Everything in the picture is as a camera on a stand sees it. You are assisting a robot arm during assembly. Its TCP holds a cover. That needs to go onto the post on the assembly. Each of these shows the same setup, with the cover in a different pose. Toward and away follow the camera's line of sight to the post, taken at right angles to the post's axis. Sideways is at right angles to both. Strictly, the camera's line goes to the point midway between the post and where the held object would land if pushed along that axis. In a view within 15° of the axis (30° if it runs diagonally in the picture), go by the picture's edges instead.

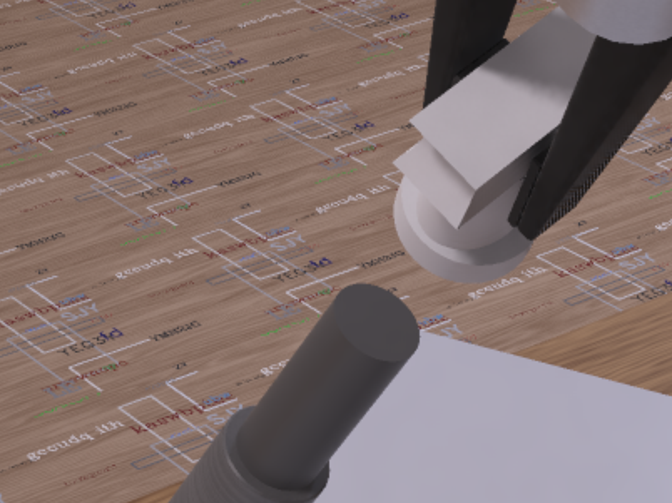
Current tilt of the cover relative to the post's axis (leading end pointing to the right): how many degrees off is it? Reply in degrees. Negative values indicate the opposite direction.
5.7

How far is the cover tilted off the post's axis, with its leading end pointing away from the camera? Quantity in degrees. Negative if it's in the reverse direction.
23.0

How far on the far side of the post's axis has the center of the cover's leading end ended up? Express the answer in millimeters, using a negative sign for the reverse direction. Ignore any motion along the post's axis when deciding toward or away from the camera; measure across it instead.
6.5

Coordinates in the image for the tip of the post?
(377, 322)

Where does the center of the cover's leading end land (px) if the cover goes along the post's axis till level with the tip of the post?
(393, 311)

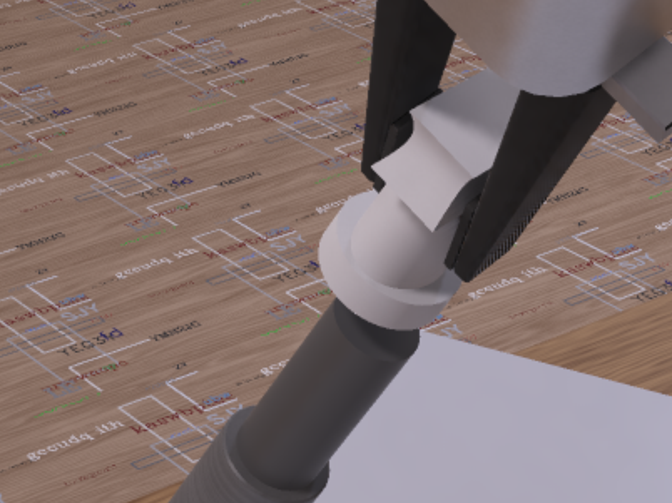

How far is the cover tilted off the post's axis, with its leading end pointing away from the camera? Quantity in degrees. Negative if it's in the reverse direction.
1.3

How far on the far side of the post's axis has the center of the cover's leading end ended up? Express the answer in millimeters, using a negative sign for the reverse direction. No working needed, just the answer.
2.1

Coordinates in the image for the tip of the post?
(377, 322)

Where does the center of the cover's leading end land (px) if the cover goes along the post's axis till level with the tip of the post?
(360, 301)

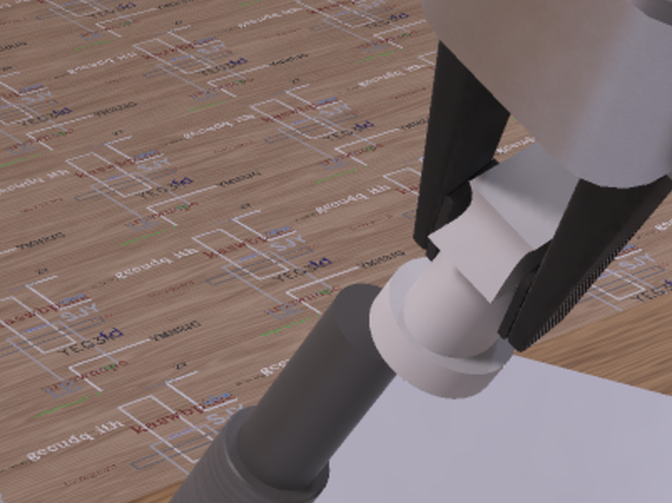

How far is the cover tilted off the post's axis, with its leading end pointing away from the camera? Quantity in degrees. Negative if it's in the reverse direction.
0.6

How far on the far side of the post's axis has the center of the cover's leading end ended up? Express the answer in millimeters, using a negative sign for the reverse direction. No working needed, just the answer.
-4.5

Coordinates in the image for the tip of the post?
(377, 322)

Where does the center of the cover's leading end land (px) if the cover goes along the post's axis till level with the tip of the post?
(412, 366)

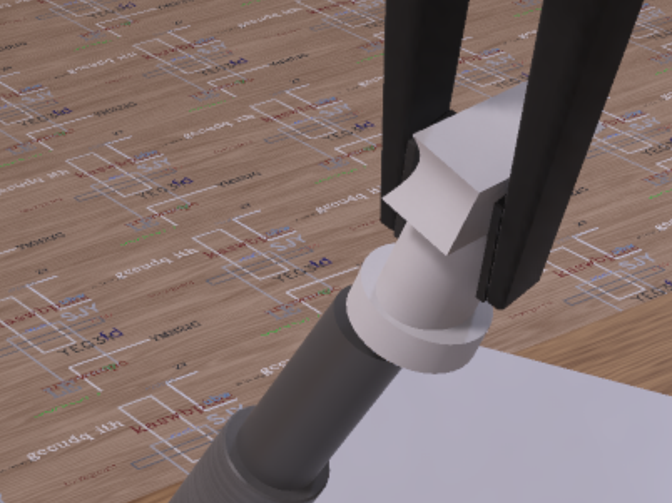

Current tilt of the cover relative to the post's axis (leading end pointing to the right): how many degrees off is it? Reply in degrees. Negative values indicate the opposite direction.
8.0

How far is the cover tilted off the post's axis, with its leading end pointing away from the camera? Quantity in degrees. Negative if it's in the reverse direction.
-2.3

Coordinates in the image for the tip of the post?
(377, 322)

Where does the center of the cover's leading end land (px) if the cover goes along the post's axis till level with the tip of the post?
(401, 335)

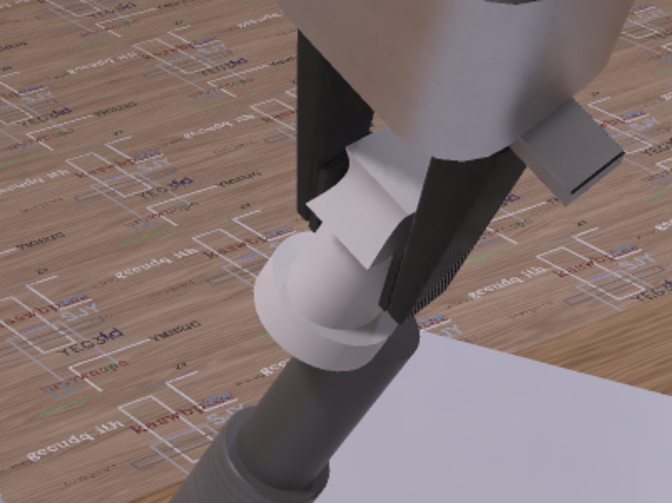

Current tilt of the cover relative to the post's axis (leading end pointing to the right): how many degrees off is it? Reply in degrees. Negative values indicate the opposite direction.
-0.3

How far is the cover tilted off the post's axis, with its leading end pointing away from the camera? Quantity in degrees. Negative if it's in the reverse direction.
-0.9

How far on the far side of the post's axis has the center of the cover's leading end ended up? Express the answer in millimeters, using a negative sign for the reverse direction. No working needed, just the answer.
-12.3

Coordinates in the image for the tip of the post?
(377, 322)

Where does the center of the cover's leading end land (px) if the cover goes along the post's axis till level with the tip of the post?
(313, 319)

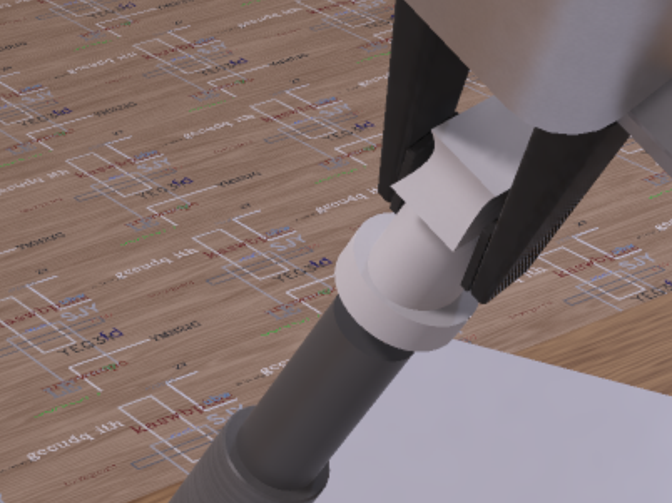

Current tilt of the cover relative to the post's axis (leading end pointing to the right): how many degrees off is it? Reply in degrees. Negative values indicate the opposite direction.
0.0

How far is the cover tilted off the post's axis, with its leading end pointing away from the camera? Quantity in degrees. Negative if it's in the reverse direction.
0.0

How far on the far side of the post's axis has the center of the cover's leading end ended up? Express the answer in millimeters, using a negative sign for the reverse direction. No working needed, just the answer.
0.0

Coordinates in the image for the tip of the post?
(377, 322)

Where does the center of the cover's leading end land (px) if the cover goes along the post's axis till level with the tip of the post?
(377, 322)

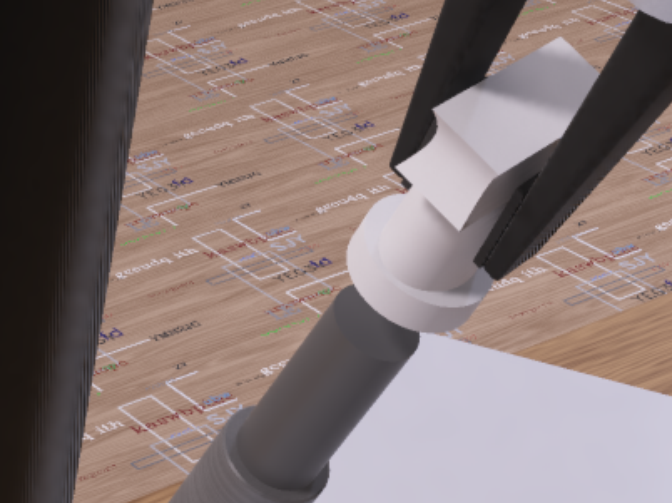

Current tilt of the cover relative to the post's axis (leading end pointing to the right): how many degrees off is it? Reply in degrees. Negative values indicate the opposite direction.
2.0

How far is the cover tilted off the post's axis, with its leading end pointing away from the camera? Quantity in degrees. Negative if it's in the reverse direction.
1.7

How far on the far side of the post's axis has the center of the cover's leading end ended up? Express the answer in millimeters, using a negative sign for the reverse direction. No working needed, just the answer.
-0.1

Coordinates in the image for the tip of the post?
(377, 322)

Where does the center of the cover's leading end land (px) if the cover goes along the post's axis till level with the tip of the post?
(376, 322)

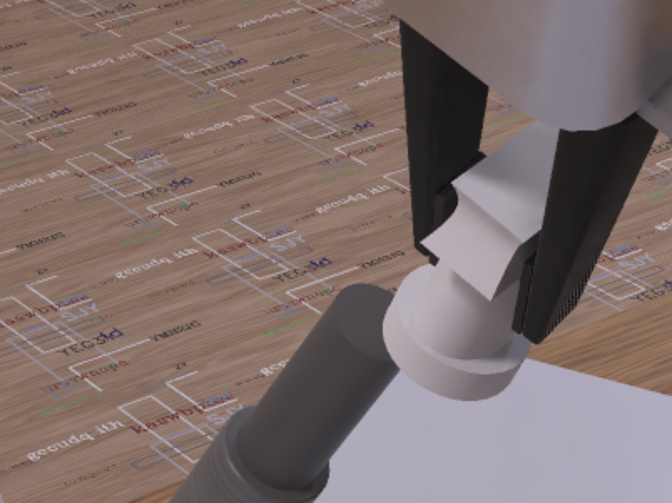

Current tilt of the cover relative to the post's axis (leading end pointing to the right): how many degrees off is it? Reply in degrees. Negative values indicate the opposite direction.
7.0

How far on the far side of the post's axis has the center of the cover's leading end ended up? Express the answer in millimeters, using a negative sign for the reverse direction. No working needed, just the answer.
-5.0

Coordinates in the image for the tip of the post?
(377, 322)

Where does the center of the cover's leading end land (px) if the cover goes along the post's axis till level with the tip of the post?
(423, 377)
